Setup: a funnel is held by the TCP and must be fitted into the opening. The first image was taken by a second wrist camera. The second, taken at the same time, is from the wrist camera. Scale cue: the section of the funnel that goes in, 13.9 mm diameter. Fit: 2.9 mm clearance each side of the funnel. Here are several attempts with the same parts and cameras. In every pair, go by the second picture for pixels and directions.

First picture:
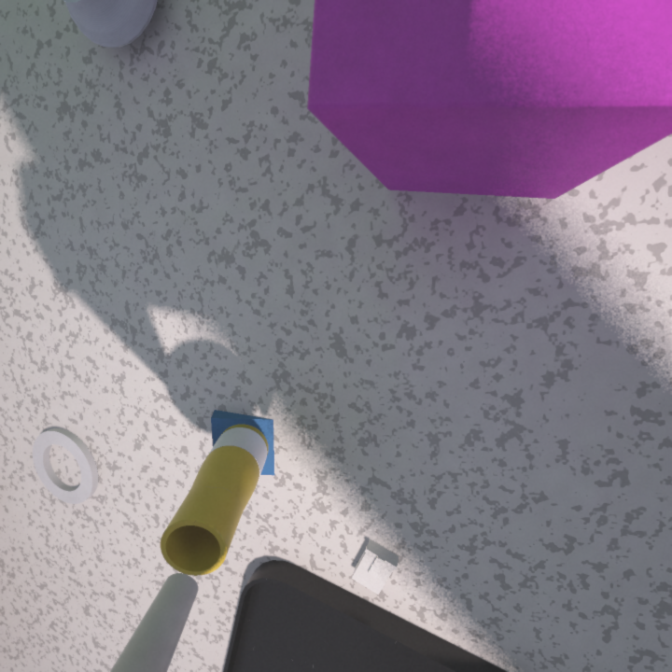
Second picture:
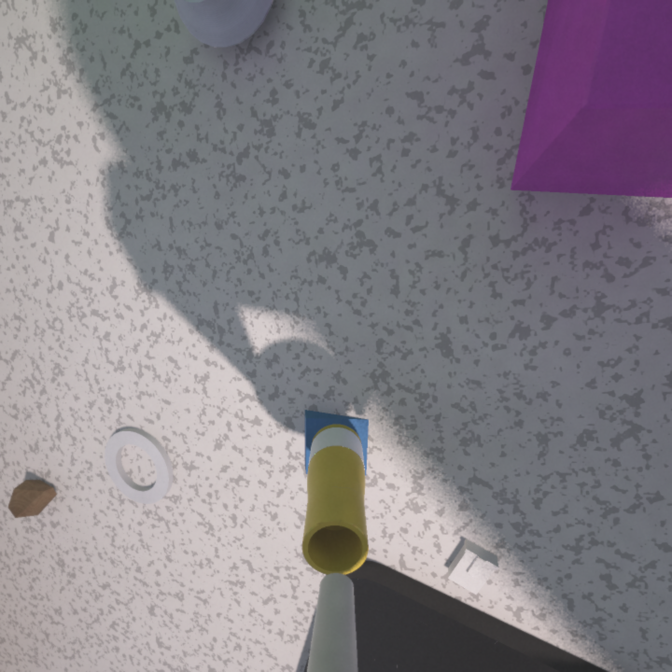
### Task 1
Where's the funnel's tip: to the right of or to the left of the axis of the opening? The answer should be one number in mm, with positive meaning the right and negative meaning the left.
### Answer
+0.6
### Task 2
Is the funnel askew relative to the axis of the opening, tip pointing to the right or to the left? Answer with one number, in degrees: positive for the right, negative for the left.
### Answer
+2
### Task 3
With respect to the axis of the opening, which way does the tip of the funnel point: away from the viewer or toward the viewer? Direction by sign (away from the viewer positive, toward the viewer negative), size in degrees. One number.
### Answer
-2
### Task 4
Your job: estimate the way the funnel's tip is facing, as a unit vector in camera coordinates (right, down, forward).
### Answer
[0.05, -0.26, 0.96]

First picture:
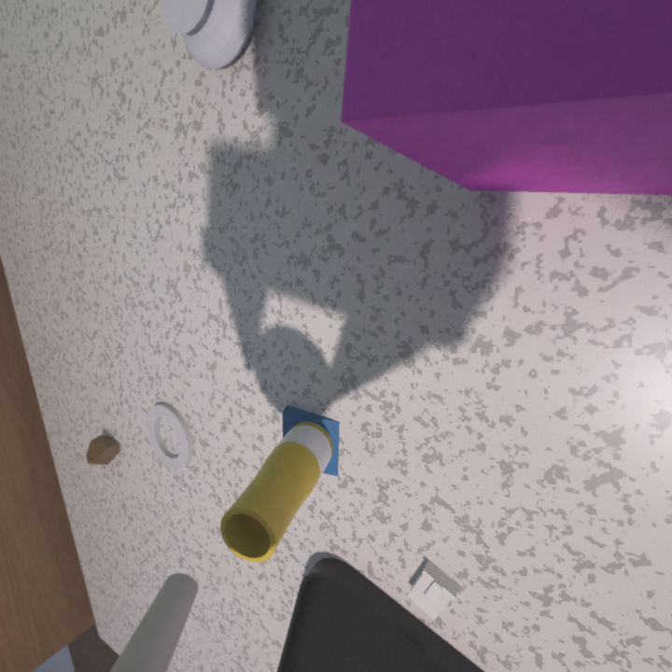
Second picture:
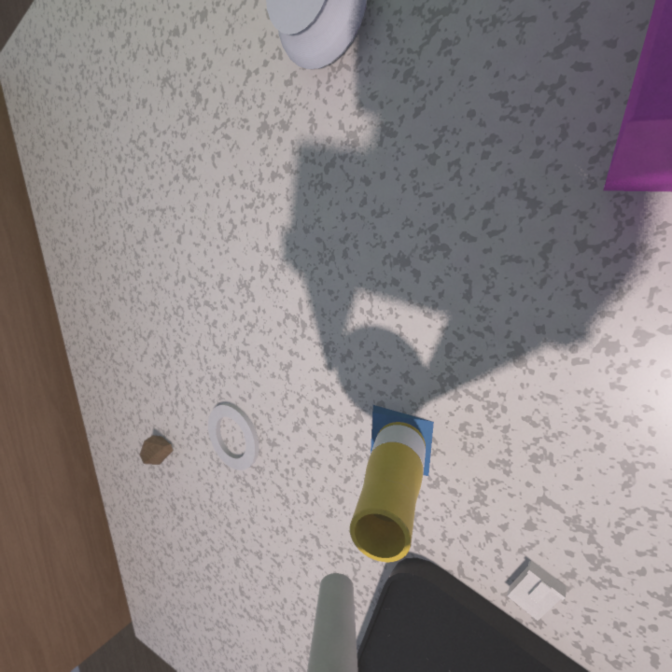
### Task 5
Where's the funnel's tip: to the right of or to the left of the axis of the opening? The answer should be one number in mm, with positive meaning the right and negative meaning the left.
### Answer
-9.7
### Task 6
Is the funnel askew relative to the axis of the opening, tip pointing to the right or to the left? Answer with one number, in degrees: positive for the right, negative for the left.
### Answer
-14
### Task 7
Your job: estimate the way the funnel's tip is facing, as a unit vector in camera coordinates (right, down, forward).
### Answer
[0.05, -0.26, 0.96]

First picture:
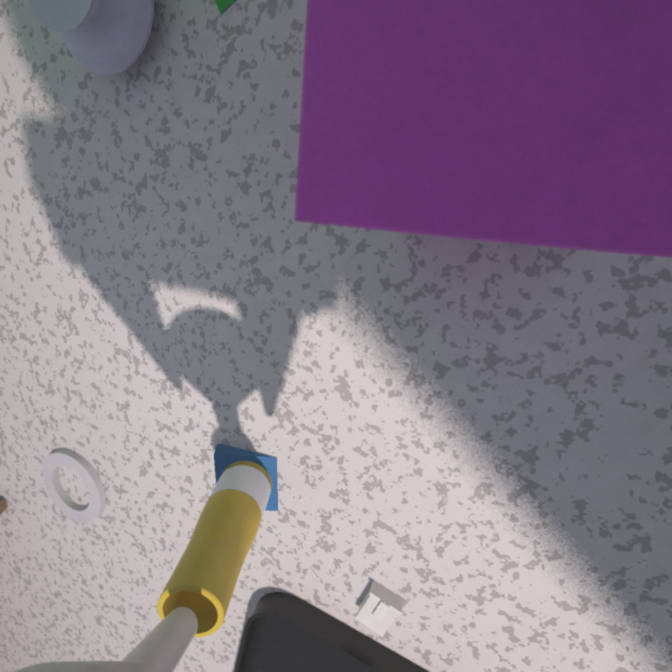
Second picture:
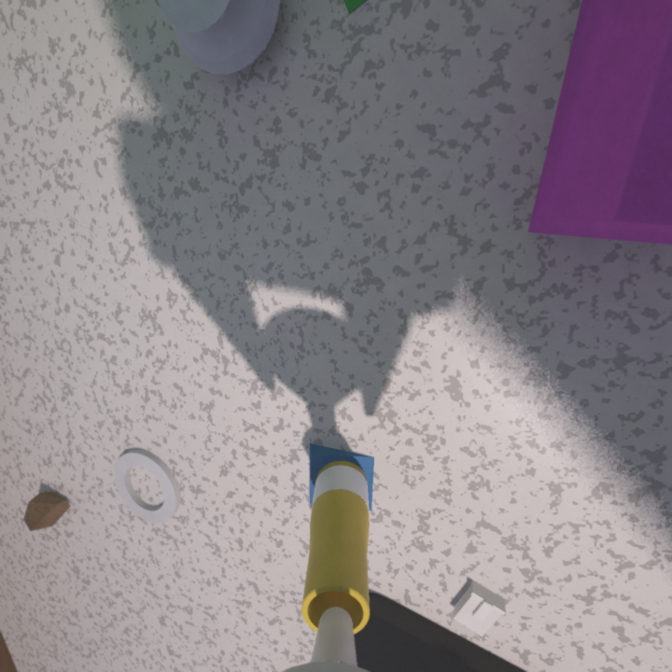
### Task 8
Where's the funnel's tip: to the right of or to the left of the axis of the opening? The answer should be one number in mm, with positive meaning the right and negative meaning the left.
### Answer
+0.4
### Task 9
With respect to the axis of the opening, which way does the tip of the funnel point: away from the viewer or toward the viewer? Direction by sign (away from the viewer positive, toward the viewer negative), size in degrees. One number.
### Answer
+27
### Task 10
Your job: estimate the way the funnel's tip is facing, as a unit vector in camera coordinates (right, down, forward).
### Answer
[0.03, 0.20, 0.98]

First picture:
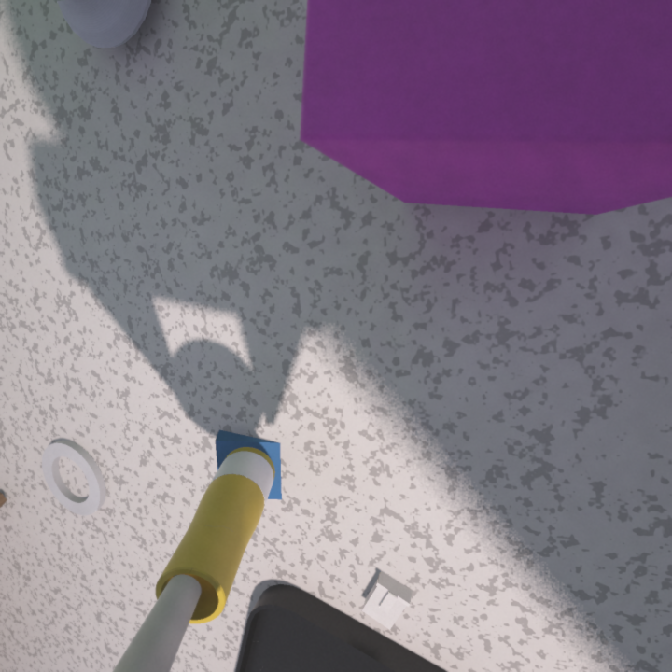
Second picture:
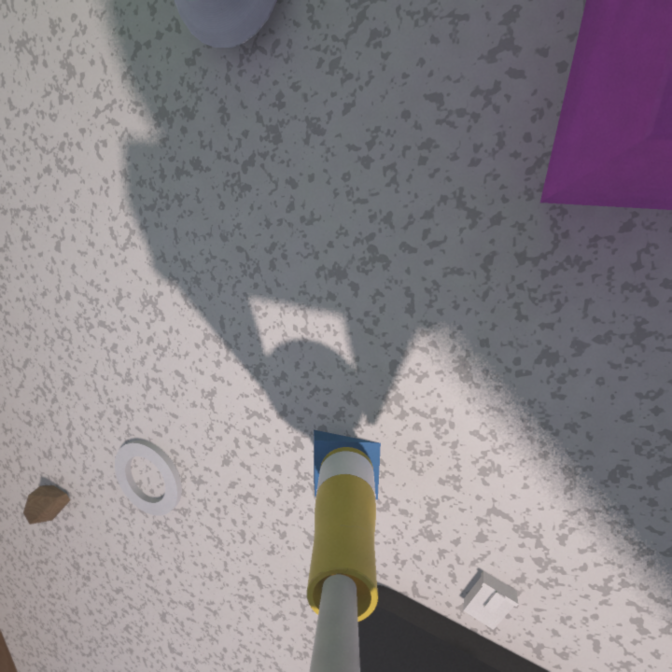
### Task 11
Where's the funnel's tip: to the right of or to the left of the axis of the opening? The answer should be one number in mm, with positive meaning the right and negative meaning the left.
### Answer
-0.9
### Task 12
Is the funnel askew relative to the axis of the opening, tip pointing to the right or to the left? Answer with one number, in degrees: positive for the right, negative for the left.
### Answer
0
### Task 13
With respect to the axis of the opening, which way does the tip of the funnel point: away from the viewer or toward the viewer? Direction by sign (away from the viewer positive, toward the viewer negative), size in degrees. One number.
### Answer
+1
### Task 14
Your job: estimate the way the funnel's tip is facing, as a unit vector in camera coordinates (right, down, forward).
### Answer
[0.06, -0.24, 0.97]

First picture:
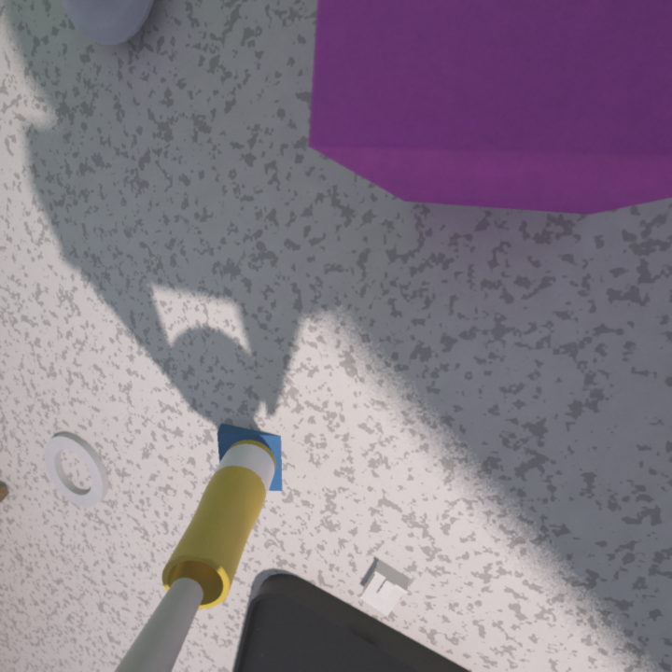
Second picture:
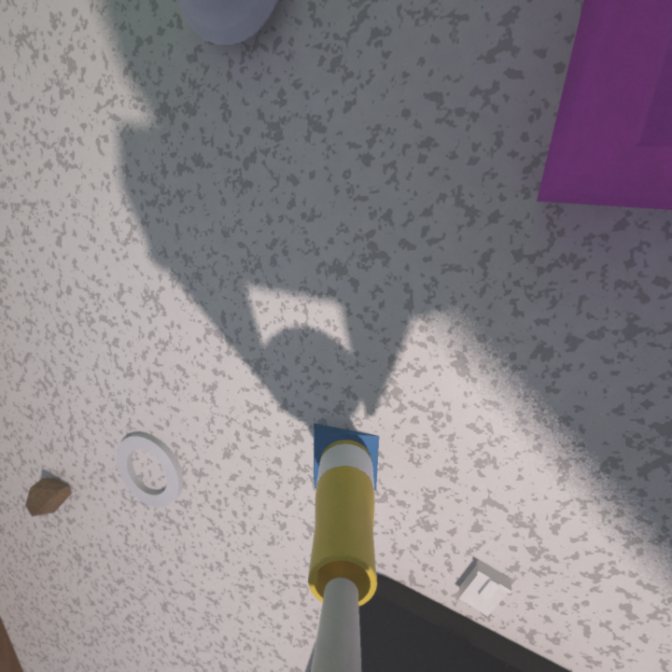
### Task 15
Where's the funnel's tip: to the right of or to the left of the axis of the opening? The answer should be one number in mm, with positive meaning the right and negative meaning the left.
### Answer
-0.2
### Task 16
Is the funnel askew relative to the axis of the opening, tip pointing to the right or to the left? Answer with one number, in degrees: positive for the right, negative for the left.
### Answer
+1
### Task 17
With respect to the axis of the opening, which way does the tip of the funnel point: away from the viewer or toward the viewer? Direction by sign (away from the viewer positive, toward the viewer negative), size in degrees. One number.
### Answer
+4
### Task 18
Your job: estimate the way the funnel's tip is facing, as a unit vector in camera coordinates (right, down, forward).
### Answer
[0.07, -0.19, 0.98]

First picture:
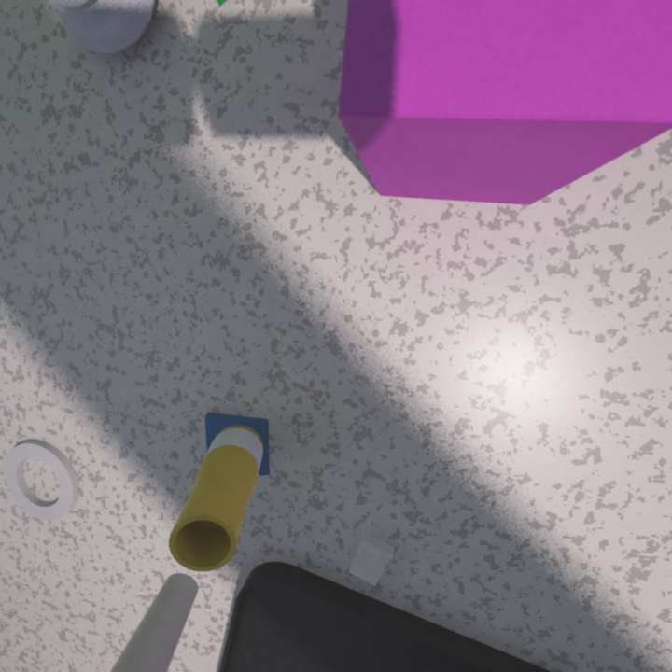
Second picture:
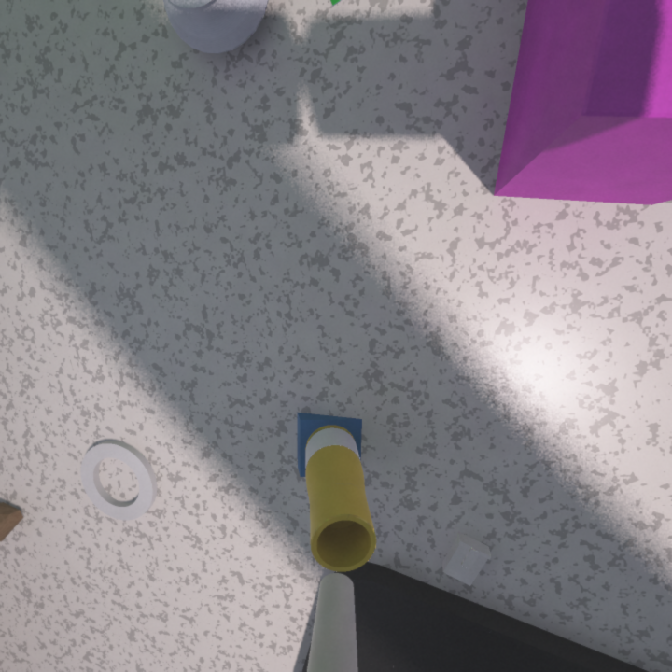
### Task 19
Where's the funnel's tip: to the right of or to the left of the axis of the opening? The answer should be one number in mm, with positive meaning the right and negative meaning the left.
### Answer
-4.1
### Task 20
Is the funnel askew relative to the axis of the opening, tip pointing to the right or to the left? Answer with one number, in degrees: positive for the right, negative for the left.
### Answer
+8
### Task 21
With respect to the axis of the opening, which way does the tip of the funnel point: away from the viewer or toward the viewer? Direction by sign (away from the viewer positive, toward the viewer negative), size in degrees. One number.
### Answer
-3
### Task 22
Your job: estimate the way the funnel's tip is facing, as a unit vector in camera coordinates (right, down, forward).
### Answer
[0.05, -0.26, 0.96]
